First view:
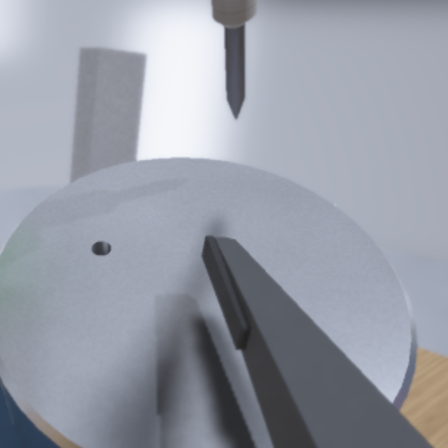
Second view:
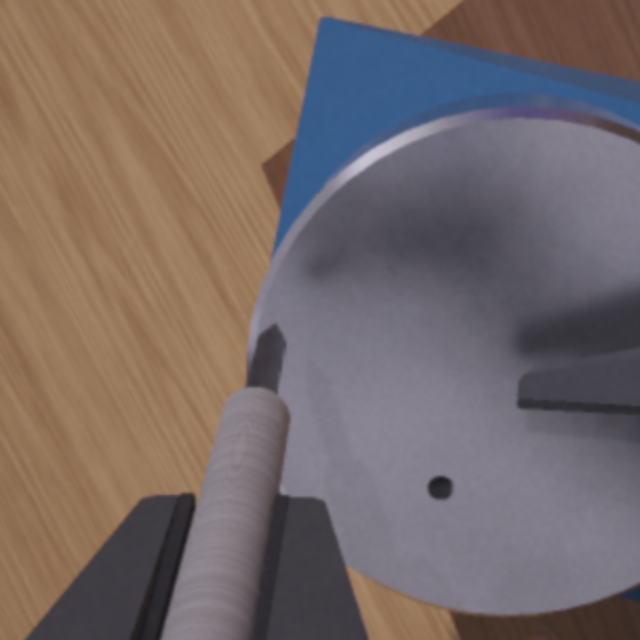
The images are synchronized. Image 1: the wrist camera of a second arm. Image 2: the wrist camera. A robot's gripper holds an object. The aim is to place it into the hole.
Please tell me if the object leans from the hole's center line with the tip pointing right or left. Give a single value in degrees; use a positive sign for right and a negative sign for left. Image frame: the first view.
8
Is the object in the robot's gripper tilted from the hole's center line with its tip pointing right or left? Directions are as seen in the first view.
right
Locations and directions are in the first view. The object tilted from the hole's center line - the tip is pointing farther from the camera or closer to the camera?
farther
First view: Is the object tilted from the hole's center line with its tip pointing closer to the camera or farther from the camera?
farther
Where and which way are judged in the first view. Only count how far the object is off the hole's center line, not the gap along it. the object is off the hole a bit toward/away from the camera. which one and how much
away, 28.5 mm
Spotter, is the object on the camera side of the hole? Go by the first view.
No
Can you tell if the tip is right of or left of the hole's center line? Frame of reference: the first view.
right
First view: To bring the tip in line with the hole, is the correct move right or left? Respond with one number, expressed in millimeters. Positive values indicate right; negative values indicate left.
-27.9
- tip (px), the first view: (236, 119)
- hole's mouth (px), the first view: (101, 248)
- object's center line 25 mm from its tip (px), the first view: (234, 20)
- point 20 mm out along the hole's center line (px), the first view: (97, 180)
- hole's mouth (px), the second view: (440, 488)
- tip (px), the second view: (275, 324)
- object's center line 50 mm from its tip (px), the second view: (232, 528)
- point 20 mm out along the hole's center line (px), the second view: (437, 543)
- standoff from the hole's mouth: 15.4 mm
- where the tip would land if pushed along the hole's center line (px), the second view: (291, 297)
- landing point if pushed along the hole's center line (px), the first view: (228, 171)
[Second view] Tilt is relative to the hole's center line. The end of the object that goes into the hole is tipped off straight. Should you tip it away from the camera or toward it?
away
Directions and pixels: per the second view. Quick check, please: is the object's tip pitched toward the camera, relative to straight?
Yes
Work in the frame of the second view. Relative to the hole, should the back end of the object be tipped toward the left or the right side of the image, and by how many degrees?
Toward the left side, 6 degrees
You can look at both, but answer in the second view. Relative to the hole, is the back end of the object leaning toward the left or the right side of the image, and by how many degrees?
Toward the right side, 6 degrees
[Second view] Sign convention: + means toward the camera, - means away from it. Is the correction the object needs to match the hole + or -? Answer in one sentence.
The correction is -.
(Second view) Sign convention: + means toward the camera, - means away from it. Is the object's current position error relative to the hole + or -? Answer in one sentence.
The error is +.
